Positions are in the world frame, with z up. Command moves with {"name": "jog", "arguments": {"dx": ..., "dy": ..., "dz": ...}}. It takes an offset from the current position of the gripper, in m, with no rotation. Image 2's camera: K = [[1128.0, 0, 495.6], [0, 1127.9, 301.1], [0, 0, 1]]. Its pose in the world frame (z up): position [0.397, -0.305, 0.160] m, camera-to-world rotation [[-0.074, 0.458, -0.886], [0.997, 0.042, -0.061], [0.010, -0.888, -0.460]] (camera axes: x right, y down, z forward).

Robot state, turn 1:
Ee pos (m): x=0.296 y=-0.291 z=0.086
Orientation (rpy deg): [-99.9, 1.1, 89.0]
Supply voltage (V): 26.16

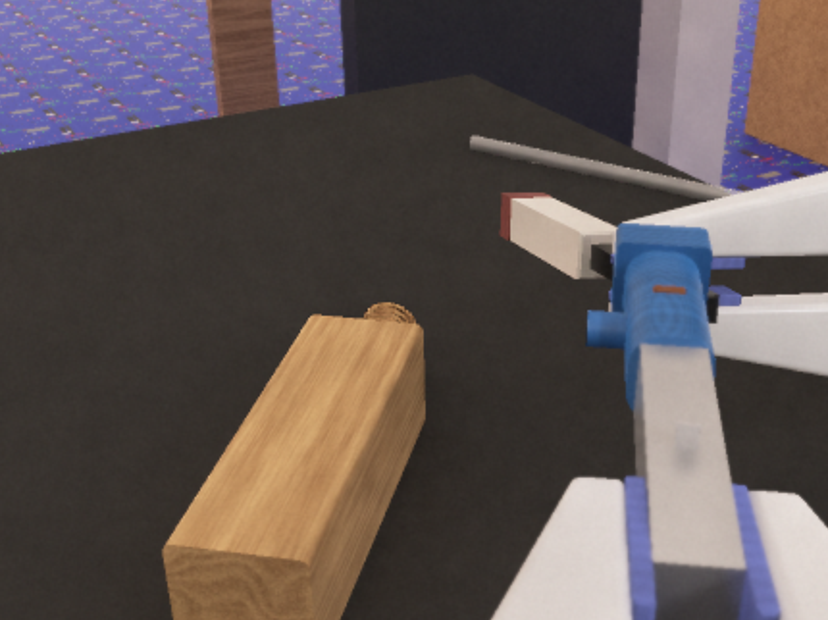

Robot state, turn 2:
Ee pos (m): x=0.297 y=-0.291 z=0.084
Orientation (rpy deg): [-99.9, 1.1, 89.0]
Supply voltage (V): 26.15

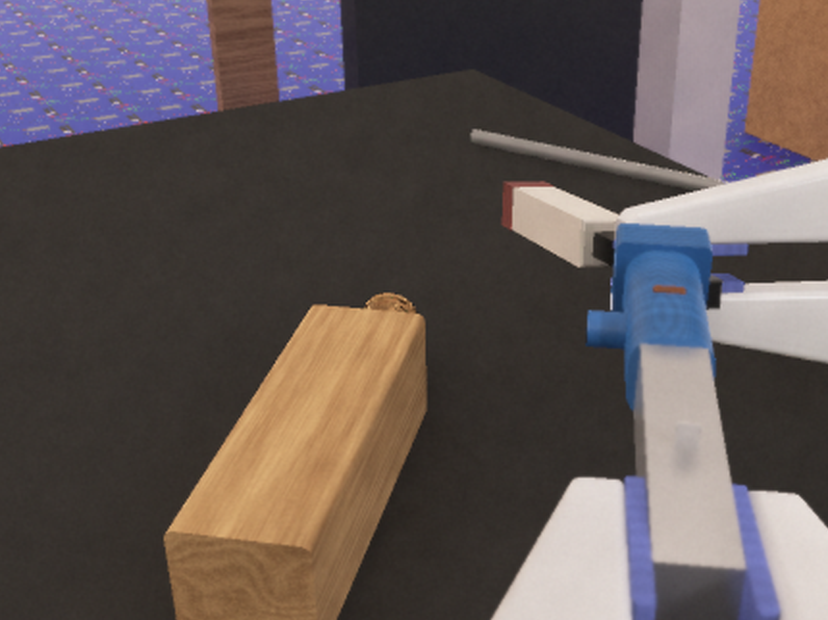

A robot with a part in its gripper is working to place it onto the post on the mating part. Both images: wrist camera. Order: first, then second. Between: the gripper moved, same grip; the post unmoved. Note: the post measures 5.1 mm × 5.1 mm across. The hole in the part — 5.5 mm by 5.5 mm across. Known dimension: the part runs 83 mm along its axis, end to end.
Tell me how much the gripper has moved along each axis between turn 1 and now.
x=0.001 y=0.000 z=-0.002
